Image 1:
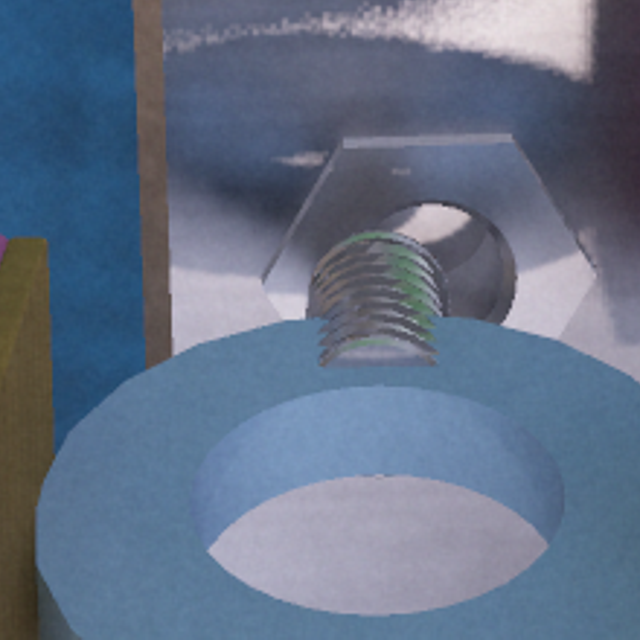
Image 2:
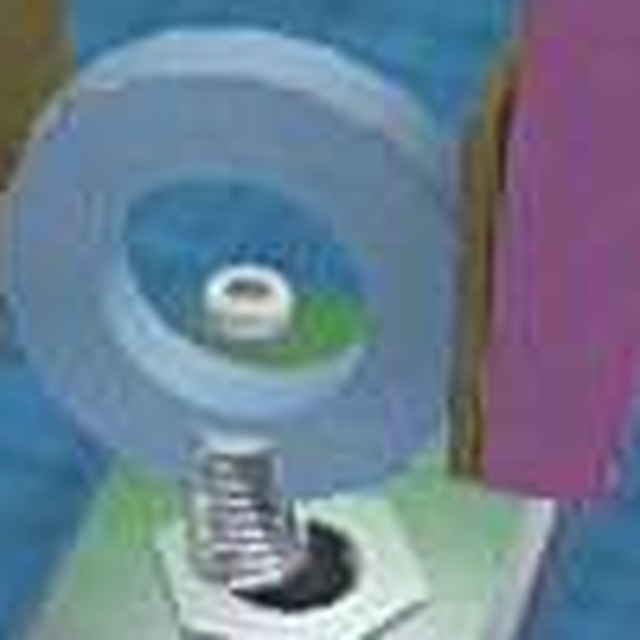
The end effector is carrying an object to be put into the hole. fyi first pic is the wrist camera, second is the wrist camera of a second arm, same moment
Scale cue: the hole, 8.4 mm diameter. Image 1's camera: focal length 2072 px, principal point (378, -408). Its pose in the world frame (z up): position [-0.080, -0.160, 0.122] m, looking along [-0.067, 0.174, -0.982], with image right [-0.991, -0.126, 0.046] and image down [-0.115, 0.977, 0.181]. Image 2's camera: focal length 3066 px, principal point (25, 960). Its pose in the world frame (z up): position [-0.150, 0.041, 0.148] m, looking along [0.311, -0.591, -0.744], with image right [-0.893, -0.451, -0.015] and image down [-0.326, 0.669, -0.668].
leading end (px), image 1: (378, 292)
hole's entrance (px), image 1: (429, 281)
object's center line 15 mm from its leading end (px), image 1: (378, 452)
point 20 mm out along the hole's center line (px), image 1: (460, 501)
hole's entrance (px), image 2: (289, 563)
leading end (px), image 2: (245, 555)
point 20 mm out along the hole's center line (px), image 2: (305, 311)
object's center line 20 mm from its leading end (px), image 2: (243, 299)
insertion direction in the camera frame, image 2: [0.02, 0.67, 0.74]
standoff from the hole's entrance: 0.3 mm
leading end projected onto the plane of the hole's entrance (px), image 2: (245, 558)
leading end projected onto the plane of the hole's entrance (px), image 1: (378, 289)
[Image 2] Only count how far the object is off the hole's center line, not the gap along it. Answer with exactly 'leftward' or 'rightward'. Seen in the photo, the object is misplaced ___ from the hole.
leftward
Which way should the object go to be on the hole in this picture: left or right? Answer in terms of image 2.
right
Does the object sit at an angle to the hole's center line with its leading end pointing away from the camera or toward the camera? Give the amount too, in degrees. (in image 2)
toward, 1 degree
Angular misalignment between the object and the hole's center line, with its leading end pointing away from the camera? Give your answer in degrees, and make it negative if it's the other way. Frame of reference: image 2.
-1
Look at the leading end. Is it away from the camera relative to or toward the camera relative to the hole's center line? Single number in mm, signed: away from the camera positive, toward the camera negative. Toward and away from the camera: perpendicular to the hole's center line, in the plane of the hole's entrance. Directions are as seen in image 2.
0.3
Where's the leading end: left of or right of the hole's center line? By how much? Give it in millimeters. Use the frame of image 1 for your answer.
left, 2.9 mm
